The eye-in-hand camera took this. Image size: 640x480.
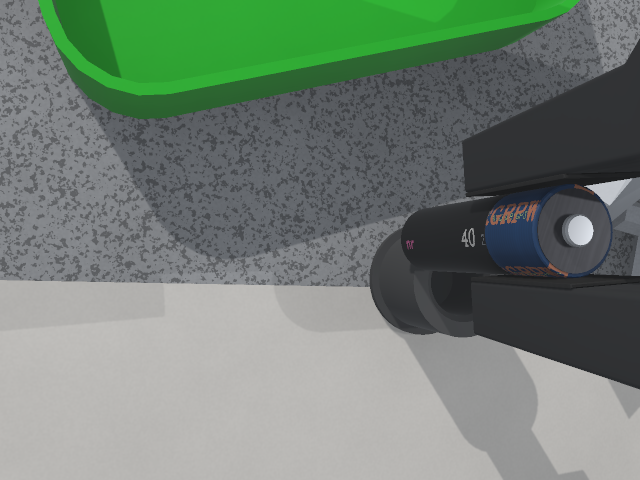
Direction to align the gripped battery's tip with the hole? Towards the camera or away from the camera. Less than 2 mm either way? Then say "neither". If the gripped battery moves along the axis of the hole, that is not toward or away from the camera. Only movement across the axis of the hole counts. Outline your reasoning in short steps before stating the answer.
Tip at x=429, y=239, hole at x=464, y=282
Gap along the axis ≈ 0.6 mm
Pushed straight in, it lands at x=428, y=239
Its miss has a component of 36.6 px towards the camera
Scale that way ≈ 3.93 px/mm
Offset = 36.6 / 3.93 = 9.3 mm
Answer: Away
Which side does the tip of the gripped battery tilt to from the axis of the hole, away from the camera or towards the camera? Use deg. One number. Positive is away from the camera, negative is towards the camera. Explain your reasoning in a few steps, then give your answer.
Tip at x=429, y=239
50 mm back along its center line: x=574, y=230
If it were straight, that would be at x=574, y=230
The difference has a component of 0.0 px away from the camera
At about 5.67 px/mm, that's 0.0 / 5.67 = 0.0 mm
Its rear end leans asin(0.0 / 50) = 0° that way
Answer: 0
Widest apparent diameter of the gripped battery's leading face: 62 px
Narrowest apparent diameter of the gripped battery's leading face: 57 px
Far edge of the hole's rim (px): x=494, y=282
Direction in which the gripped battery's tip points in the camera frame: [-0.27, 0.03, 0.96]
